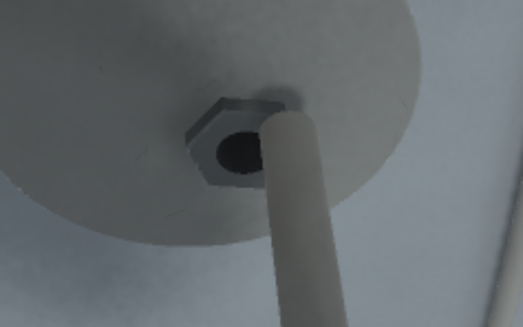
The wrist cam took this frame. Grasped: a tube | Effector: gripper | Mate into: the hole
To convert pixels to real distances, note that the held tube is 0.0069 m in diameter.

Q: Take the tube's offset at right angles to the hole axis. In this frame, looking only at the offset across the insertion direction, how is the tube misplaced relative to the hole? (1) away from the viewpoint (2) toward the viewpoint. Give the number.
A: 2
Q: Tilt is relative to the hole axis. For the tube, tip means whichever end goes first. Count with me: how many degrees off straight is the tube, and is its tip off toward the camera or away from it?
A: 4 degrees, toward the camera.
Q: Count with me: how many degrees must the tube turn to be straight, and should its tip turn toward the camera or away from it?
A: 4 degrees, away from the camera.
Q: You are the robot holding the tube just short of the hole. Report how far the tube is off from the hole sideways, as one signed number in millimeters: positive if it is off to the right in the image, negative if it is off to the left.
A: +5.5 mm
